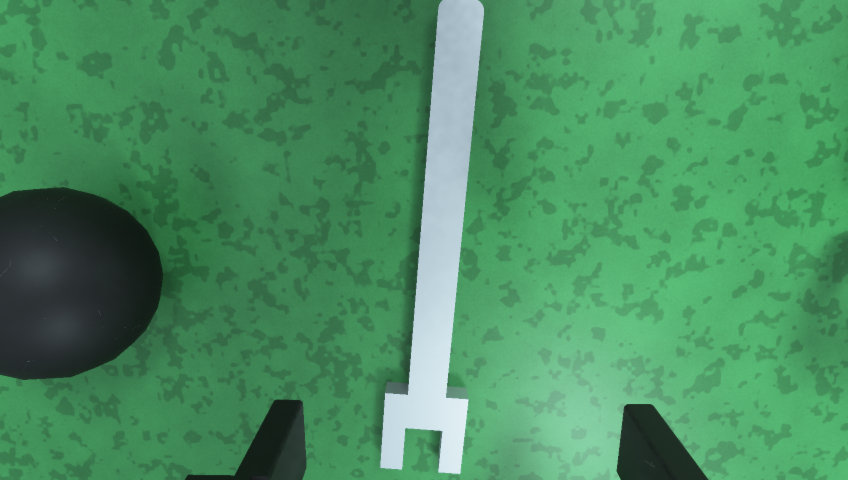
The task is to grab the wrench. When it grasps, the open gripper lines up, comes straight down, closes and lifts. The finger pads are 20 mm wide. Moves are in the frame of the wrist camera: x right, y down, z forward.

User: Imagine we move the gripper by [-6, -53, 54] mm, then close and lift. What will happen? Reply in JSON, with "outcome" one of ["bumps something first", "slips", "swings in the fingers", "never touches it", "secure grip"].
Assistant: {"outcome": "secure grip"}
